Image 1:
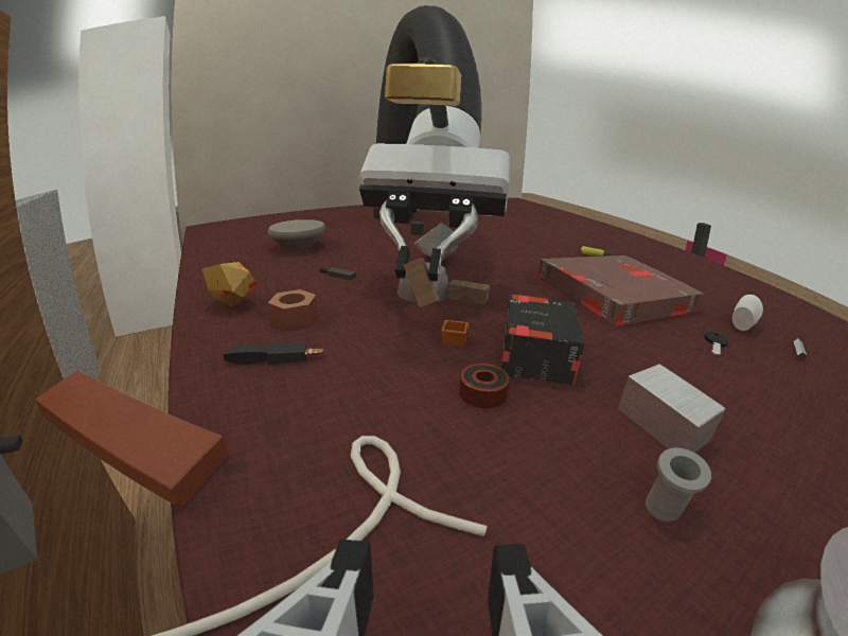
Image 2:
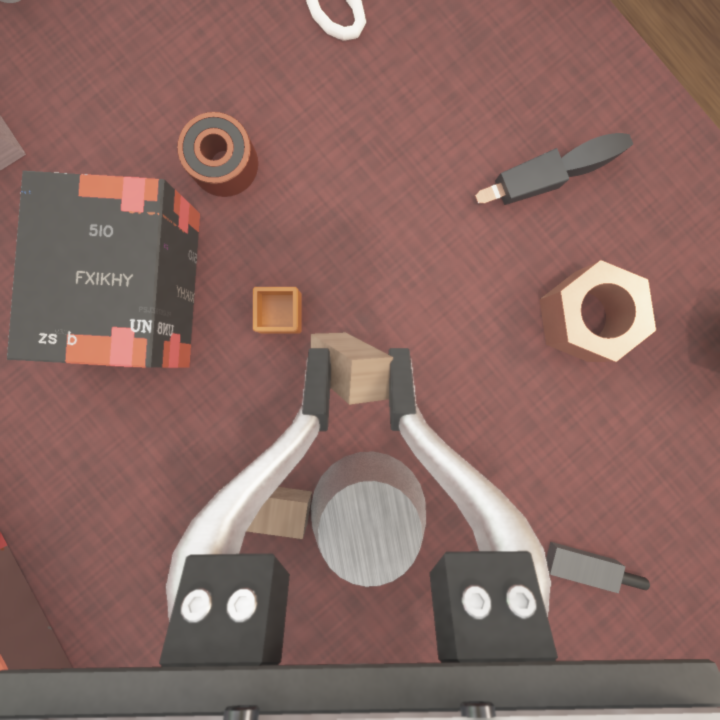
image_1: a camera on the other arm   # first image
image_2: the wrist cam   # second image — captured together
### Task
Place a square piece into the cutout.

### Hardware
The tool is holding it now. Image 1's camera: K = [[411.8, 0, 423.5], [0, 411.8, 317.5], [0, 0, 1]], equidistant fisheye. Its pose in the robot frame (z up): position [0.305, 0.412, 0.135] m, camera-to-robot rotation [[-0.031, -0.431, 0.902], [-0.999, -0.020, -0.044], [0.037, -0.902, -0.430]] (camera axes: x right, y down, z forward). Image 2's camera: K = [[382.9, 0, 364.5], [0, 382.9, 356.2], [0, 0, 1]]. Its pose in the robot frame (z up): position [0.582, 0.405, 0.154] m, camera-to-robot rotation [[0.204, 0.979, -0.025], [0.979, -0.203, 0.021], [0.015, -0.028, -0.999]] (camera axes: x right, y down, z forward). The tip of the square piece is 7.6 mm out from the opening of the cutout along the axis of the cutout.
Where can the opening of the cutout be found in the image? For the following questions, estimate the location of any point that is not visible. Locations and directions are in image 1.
x=455, y=326

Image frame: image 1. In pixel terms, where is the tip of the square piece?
x=429, y=303

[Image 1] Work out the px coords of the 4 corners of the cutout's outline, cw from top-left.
x=446, y=320, x=465, y=323, x=464, y=331, x=444, y=329

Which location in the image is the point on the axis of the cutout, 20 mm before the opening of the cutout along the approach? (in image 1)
x=457, y=299

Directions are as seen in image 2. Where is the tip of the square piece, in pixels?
x=327, y=351

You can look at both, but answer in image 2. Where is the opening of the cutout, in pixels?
x=275, y=308

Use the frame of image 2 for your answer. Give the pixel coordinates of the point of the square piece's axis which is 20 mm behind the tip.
x=352, y=367

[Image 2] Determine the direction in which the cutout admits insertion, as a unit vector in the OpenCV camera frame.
[-0.02, 0.03, 1.00]

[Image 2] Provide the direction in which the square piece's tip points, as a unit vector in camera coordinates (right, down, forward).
[-0.46, -0.27, 0.85]

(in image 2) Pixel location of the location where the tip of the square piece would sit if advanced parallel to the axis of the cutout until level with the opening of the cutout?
x=329, y=351

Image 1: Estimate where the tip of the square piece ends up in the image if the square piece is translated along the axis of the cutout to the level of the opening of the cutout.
x=429, y=313

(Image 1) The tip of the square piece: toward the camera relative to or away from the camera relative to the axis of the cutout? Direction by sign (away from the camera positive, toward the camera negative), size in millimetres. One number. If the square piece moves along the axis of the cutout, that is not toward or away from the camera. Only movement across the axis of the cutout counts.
18

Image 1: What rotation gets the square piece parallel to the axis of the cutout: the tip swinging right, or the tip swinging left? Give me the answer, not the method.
left

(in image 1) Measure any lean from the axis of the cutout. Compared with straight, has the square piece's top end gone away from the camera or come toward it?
Away

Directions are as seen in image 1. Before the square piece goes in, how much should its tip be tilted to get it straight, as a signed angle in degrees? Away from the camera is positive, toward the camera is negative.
+22°

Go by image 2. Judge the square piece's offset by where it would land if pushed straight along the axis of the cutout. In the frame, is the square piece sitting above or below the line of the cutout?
Below

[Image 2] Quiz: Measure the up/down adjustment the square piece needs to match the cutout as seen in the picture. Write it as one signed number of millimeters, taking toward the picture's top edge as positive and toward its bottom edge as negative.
+16 mm

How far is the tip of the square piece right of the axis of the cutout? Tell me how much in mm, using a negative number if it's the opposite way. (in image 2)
20

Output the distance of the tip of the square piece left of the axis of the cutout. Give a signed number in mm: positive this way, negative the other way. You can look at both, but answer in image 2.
-20
